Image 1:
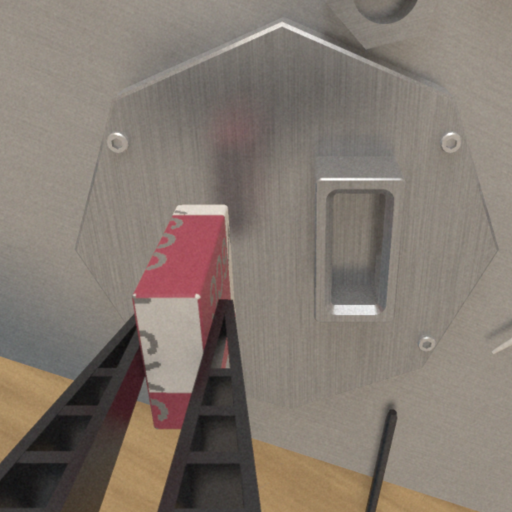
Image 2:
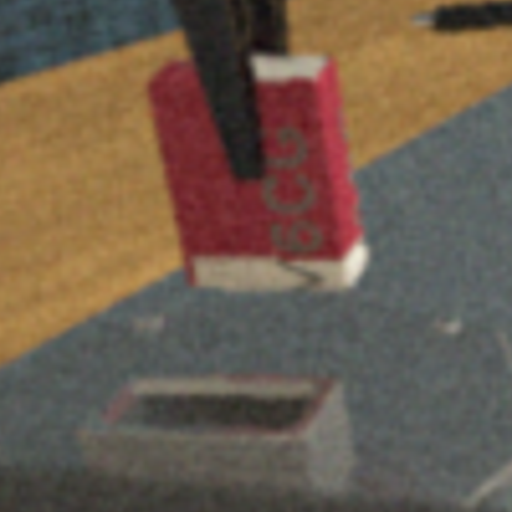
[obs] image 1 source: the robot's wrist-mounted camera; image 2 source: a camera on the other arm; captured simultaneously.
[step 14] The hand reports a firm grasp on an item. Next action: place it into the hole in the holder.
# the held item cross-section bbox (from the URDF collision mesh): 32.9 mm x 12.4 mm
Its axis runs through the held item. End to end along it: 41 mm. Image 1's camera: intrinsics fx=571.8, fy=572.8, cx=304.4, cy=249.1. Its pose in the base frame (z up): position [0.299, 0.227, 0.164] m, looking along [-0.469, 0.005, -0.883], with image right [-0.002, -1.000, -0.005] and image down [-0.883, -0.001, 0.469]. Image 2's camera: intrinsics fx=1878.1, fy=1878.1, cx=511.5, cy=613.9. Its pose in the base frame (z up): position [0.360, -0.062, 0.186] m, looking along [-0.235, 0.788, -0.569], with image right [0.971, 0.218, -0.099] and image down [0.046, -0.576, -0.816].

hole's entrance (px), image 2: (209, 403)
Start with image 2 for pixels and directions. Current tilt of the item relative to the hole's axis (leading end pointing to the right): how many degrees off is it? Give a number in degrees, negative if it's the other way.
0
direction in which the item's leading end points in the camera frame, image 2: [0.10, 0.82, 0.57]
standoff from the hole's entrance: 7 mm
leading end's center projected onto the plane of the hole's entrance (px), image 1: (211, 251)
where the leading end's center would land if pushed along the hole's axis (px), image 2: (284, 306)
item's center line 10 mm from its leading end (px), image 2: (269, 227)
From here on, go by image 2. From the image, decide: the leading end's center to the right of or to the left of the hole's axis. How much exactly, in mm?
17 mm right
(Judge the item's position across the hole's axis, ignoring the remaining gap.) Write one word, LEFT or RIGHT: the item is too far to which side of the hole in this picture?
RIGHT
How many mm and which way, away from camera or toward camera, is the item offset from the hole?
35 mm away from the camera.
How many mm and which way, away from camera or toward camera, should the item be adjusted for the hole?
35 mm toward the camera.
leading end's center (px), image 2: (278, 275)
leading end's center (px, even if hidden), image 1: (207, 263)
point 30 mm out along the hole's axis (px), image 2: (176, 248)
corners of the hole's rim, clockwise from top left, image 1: (333, 196), (386, 196), (378, 308), (331, 308)
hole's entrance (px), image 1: (357, 255)
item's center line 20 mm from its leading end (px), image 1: (194, 307)
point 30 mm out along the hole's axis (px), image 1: (367, 321)
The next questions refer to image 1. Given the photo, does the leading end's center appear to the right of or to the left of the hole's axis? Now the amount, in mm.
39 mm left
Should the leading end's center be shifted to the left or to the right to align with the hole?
right
